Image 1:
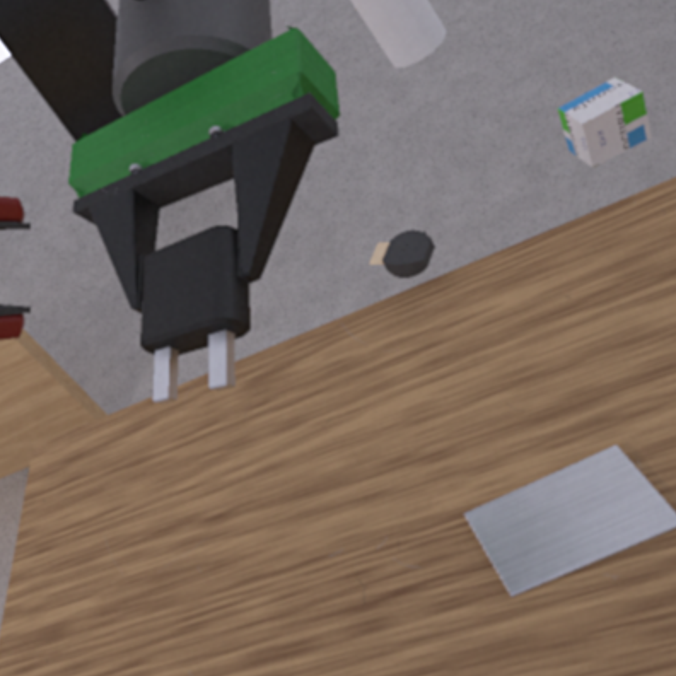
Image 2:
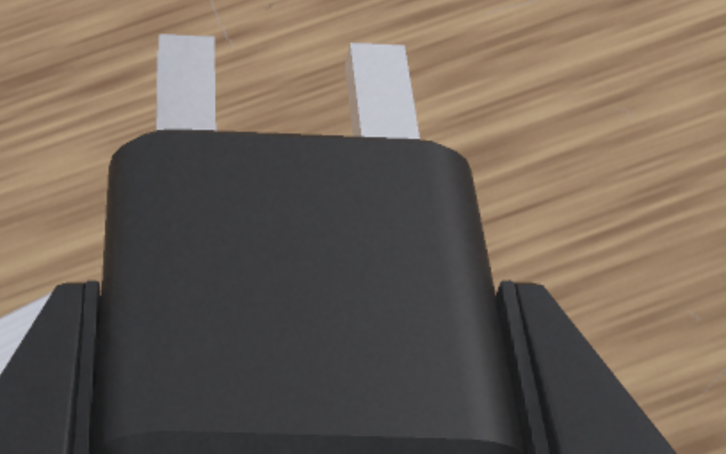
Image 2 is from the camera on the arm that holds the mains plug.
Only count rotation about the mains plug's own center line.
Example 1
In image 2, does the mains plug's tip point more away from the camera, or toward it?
Away
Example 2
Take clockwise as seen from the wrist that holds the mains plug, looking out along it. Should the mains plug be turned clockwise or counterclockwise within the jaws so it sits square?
Counterclockwise
